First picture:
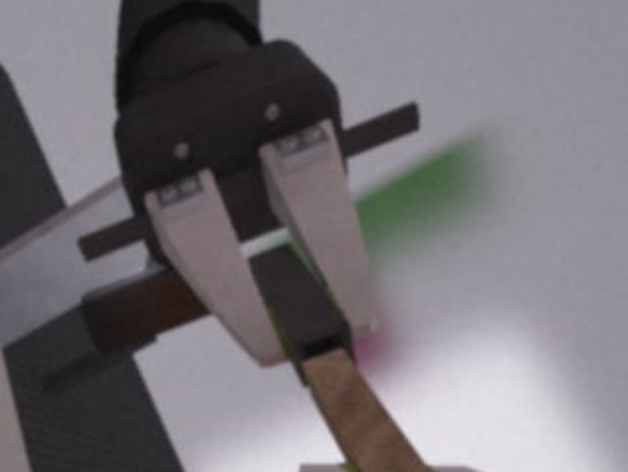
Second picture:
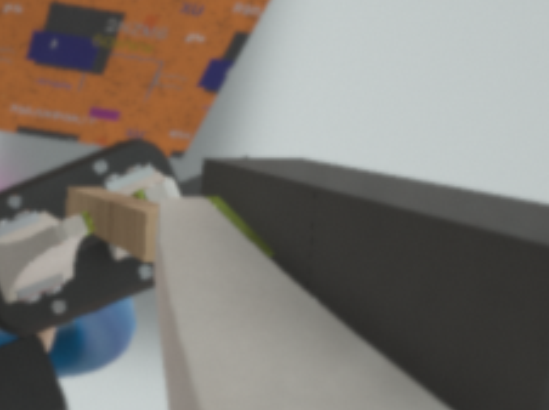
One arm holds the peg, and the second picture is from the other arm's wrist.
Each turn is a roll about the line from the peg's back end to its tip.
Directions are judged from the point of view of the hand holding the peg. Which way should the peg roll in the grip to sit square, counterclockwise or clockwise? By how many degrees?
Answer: 23° clockwise

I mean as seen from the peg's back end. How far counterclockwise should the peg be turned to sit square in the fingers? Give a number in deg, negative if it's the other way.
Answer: -23

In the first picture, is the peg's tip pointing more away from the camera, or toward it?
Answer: away

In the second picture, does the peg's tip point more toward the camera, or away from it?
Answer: toward
